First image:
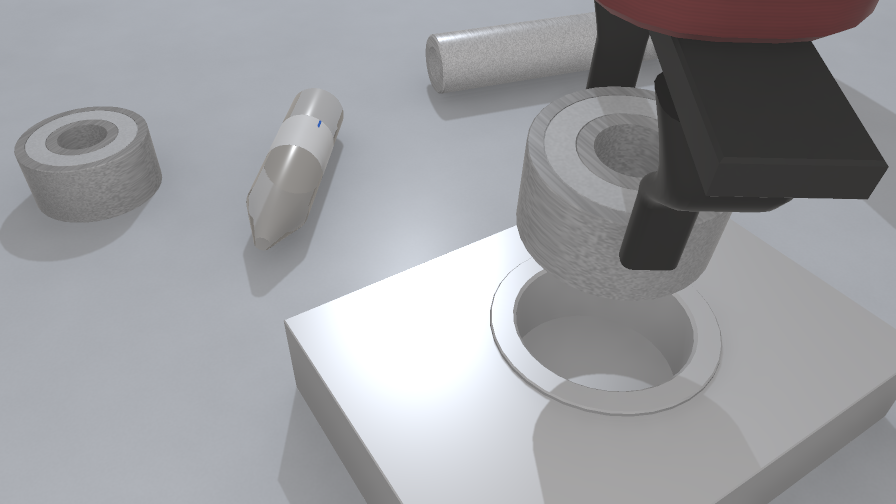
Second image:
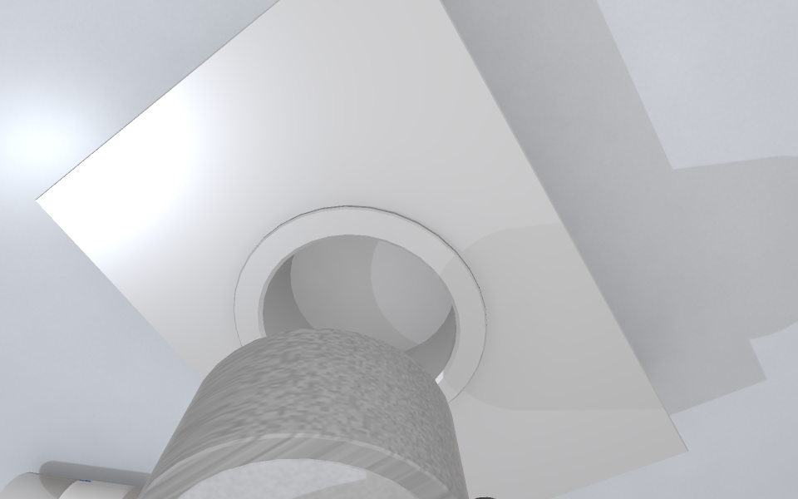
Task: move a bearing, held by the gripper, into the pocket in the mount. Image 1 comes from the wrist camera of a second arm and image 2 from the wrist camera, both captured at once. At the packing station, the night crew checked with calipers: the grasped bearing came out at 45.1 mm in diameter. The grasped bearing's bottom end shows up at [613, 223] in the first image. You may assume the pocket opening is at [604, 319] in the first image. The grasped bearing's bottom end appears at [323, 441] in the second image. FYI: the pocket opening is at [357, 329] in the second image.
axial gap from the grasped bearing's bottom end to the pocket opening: 31 mm
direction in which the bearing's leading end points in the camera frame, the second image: [-0.04, -0.37, 0.93]
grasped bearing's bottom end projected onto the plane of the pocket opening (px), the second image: [355, 339]
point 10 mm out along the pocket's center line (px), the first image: [610, 291]
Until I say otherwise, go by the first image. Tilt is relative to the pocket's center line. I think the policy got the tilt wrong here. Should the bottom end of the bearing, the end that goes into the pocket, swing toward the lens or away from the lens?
toward
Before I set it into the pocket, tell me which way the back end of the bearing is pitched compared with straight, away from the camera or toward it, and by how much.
Toward the camera by 7°
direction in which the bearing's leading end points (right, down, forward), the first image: [-0.03, 0.67, 0.75]
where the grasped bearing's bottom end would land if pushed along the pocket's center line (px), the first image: [594, 317]
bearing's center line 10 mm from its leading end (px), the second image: [315, 491]
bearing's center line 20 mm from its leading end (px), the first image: [632, 157]
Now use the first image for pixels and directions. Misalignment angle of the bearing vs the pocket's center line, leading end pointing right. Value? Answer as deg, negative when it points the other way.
-3
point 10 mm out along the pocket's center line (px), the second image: [349, 355]
